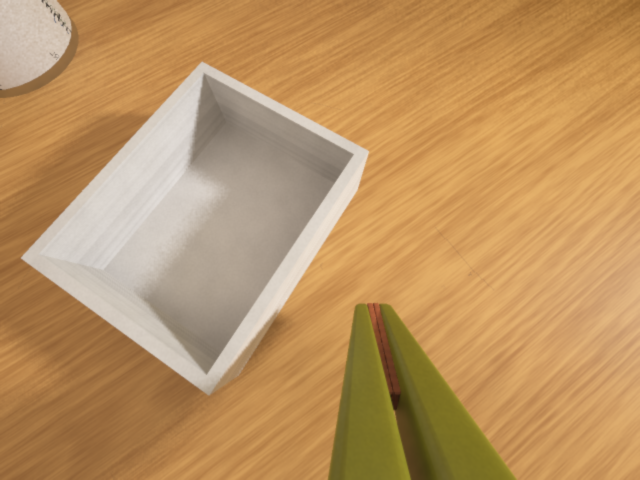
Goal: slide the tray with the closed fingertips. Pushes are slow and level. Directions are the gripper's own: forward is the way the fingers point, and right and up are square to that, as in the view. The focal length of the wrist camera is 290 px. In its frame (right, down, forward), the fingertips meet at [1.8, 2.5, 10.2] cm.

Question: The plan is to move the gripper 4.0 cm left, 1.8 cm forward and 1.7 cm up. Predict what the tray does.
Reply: It slides along with almost no turn.

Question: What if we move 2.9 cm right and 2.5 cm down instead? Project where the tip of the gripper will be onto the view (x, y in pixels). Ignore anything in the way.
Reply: [439, 356]

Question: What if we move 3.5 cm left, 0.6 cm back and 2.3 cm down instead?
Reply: [275, 366]

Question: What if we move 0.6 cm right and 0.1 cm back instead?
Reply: [390, 311]

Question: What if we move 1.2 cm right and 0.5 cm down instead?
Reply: [403, 321]
